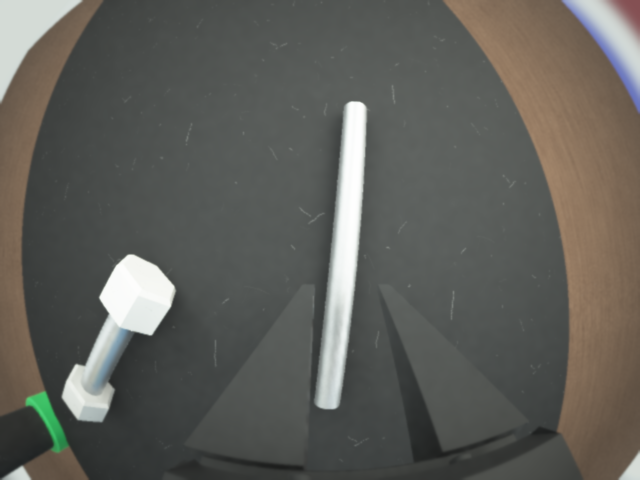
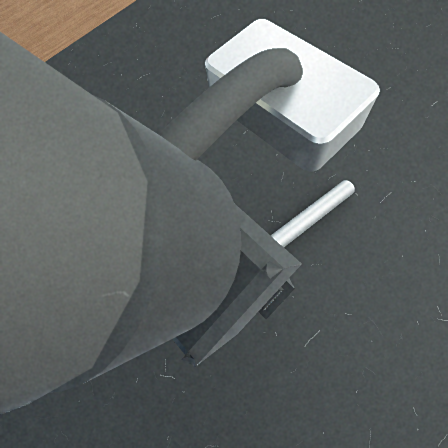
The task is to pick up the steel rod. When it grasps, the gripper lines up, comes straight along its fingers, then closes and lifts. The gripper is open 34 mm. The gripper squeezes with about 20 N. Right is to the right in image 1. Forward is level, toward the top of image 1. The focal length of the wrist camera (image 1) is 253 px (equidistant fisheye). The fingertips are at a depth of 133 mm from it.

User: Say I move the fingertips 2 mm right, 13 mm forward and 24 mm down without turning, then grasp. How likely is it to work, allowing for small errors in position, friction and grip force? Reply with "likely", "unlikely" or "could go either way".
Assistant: likely

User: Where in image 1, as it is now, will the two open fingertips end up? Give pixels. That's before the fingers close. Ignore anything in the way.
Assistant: [318, 263] and [371, 263]
